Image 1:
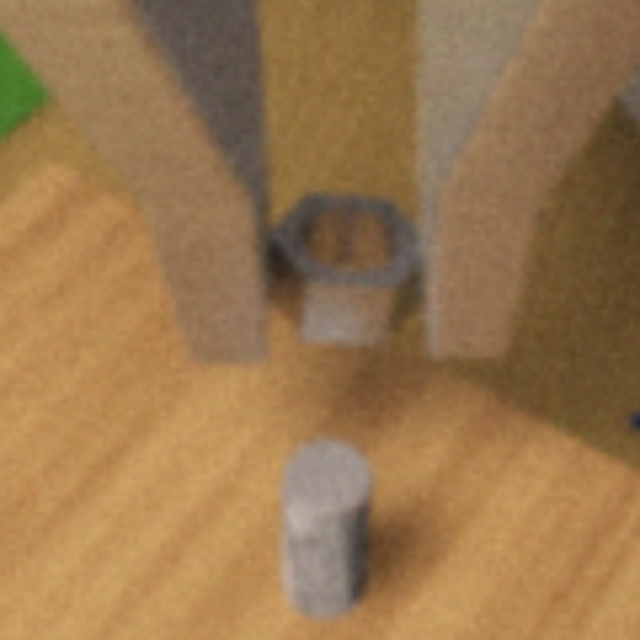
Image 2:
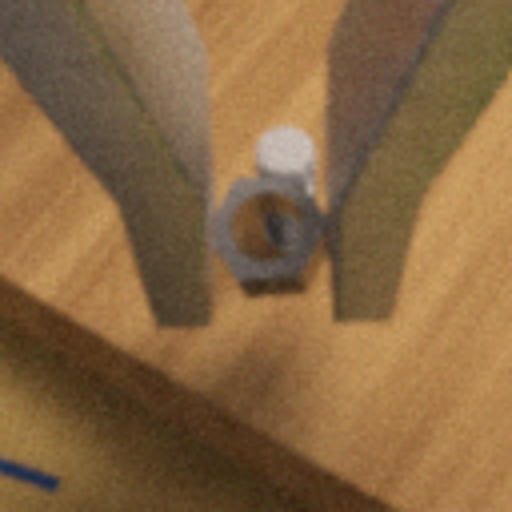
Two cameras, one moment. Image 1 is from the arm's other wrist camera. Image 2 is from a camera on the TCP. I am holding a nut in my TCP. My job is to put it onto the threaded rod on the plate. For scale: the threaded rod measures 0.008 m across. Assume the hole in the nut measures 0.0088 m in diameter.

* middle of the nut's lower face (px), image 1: (341, 297)
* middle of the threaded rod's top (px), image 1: (327, 475)
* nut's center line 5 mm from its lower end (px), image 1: (347, 254)
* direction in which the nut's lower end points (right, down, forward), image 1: [-0.12, 0.79, 0.61]
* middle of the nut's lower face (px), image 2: (275, 246)
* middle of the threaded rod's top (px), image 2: (284, 149)
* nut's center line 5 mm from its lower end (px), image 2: (269, 231)
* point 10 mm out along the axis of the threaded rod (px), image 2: (281, 102)
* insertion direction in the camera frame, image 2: [0.04, 0.55, 0.84]
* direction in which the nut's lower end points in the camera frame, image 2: [0.13, 0.38, 0.92]
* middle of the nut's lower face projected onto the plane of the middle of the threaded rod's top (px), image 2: (276, 261)
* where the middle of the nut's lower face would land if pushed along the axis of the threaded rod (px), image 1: (340, 321)

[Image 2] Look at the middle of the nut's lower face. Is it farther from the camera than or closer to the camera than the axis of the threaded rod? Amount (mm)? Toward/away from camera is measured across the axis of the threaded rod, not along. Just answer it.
17 mm closer

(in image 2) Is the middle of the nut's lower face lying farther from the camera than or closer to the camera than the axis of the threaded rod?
closer

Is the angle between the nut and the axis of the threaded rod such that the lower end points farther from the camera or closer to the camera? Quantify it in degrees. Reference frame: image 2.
10° farther

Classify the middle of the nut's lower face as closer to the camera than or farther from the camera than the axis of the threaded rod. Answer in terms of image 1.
farther

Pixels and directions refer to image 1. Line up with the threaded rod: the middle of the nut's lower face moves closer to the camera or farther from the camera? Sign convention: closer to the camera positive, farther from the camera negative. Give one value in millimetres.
17
